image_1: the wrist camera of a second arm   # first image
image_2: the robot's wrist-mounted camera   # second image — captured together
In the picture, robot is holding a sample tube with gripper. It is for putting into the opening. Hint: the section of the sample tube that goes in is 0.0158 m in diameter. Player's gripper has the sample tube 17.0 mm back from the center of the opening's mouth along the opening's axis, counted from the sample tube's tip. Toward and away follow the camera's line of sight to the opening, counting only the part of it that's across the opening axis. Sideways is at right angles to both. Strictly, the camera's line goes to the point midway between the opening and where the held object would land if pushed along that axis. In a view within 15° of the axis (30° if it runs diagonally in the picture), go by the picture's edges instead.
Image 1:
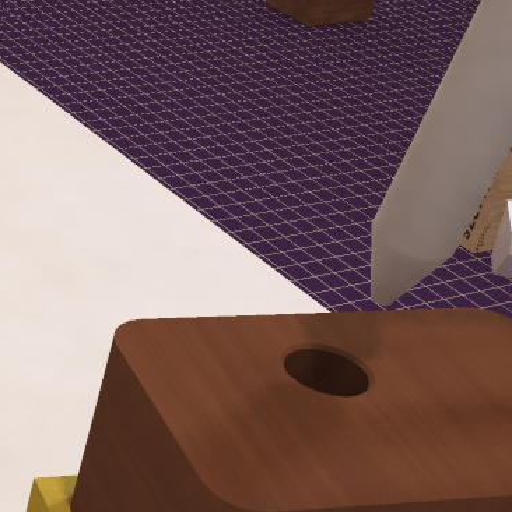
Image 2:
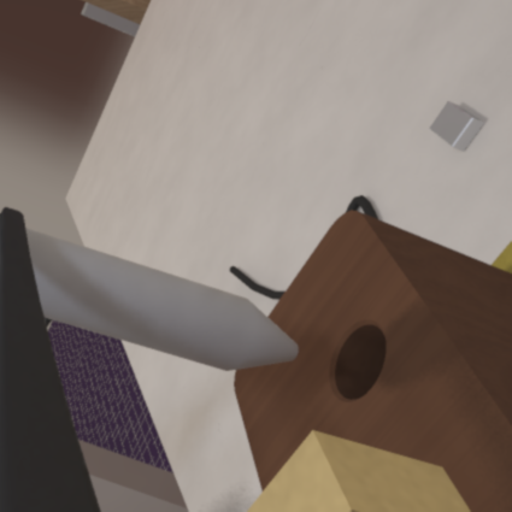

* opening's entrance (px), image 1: (327, 369)
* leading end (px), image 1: (380, 300)
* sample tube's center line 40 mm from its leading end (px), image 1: (476, 114)
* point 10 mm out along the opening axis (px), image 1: (342, 328)
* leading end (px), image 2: (292, 351)
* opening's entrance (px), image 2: (356, 360)
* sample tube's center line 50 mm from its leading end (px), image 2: (77, 285)
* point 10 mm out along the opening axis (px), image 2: (316, 345)
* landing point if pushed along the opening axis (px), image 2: (362, 378)
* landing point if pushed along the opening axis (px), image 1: (352, 370)
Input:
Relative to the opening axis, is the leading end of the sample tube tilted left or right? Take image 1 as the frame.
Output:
left
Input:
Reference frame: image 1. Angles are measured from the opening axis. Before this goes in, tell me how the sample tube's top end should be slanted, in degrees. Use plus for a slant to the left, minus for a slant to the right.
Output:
+5.0°
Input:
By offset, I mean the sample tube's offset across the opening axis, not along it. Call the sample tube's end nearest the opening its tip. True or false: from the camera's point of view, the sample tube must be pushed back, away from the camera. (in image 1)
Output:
False
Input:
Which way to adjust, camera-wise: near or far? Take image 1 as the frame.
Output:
Near.
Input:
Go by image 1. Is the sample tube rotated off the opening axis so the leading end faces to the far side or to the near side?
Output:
near side
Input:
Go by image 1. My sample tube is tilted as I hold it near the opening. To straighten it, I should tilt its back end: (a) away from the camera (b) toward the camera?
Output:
b
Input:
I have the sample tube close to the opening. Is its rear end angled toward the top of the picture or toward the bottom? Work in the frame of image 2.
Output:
Bottom
